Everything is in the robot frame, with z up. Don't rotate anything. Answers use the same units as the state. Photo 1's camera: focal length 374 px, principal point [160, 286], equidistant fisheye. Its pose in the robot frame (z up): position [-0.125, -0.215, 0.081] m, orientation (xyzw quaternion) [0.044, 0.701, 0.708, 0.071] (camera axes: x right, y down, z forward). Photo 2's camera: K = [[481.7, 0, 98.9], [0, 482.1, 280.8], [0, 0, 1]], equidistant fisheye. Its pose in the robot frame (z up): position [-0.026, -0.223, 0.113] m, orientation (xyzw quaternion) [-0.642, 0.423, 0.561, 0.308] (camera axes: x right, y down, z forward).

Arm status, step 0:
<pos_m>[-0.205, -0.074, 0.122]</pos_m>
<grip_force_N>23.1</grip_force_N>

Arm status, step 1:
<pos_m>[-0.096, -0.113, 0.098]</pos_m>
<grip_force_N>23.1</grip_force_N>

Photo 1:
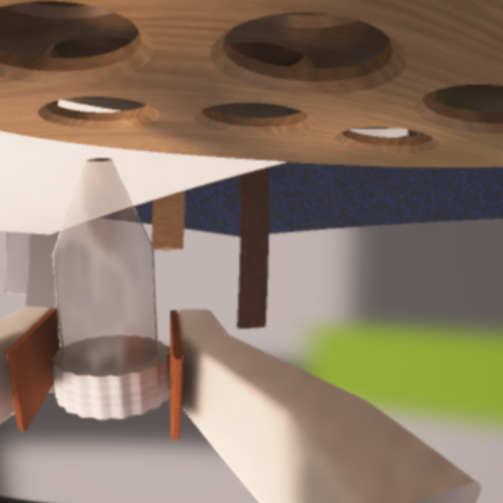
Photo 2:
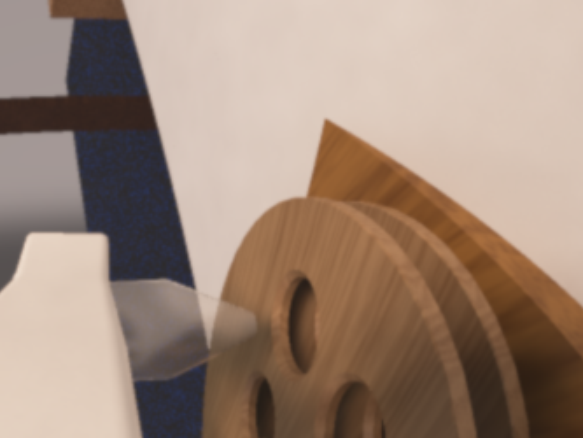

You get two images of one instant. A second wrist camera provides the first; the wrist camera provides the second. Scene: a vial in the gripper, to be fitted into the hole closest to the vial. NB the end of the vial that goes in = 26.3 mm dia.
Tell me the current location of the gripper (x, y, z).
[-0.096, -0.113, 0.098]

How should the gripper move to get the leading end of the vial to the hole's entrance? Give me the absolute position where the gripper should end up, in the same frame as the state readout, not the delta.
[-0.096, -0.116, 0.087]

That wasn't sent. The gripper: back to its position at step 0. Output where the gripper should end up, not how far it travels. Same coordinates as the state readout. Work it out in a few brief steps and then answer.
Now at [-0.096, -0.113, 0.098]
Move by [-0.109, 0.039, 0.024]
x: -0.096 - 0.109 = -0.205
y: -0.113 + 0.039 = -0.074
z: 0.098 + 0.024 = 0.122
Answer: [-0.205, -0.074, 0.122]

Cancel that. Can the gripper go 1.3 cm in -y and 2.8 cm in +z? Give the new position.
[-0.096, -0.126, 0.126]
